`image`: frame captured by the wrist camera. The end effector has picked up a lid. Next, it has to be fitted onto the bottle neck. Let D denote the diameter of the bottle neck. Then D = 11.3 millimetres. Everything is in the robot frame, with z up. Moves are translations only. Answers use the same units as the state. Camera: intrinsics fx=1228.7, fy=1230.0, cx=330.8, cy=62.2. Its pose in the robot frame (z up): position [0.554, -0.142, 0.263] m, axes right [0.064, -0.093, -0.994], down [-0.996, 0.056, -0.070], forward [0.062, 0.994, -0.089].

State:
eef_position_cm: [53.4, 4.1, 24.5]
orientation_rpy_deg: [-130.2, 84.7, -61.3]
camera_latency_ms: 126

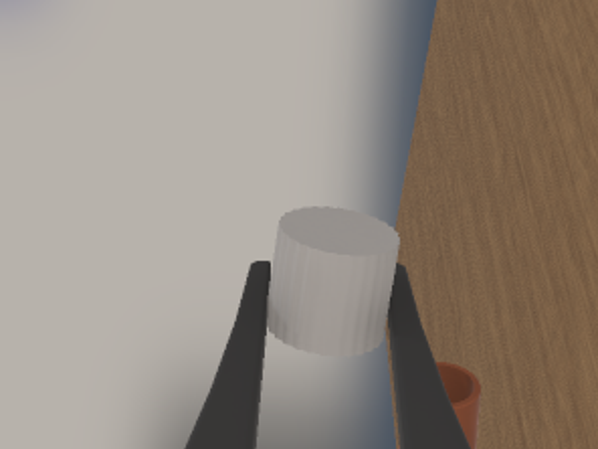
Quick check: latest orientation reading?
[-130.2, 84.7, -61.3]

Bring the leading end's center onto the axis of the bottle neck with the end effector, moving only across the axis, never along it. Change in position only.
[0.0, -0.3, -1.7]
